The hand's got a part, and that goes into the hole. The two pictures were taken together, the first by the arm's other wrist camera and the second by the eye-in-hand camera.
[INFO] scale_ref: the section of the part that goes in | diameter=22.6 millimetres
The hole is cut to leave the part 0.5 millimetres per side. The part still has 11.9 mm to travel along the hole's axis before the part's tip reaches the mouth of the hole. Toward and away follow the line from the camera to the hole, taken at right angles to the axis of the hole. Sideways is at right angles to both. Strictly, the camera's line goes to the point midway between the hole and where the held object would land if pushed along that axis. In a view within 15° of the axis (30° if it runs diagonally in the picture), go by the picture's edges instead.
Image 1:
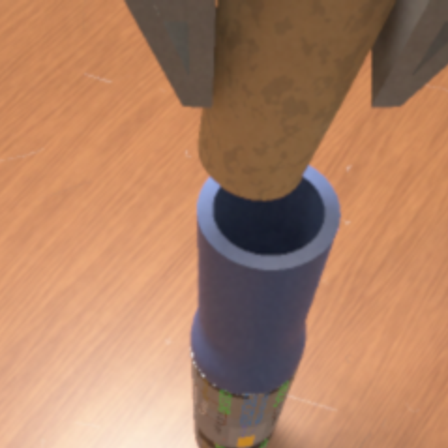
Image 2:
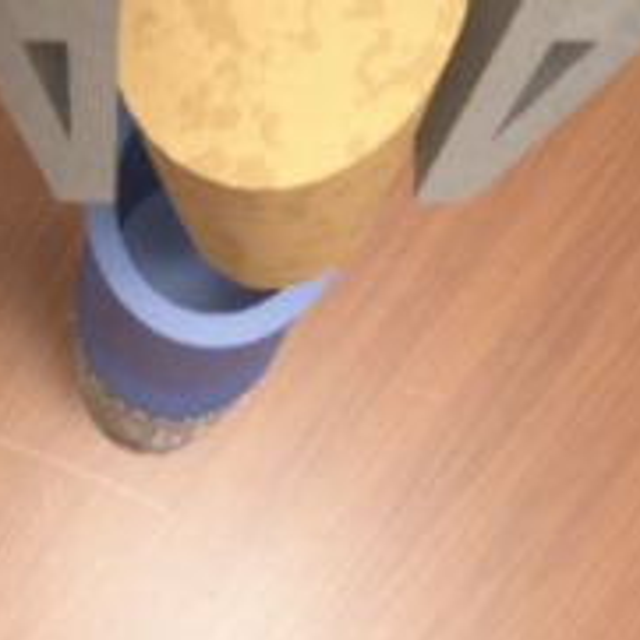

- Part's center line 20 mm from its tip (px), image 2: [282, 79]
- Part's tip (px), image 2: [281, 172]
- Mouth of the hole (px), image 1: [268, 209]

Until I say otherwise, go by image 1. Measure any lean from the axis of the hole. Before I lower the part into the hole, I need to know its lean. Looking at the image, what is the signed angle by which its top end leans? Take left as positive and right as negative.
-10°

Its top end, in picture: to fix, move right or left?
left
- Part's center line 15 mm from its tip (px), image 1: [277, 76]
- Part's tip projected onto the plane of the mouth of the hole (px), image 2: [261, 210]
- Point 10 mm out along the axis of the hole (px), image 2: [233, 163]
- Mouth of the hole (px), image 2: [220, 196]
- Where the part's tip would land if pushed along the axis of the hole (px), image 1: [246, 204]
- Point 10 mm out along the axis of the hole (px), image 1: [275, 169]
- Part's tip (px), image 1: [251, 155]
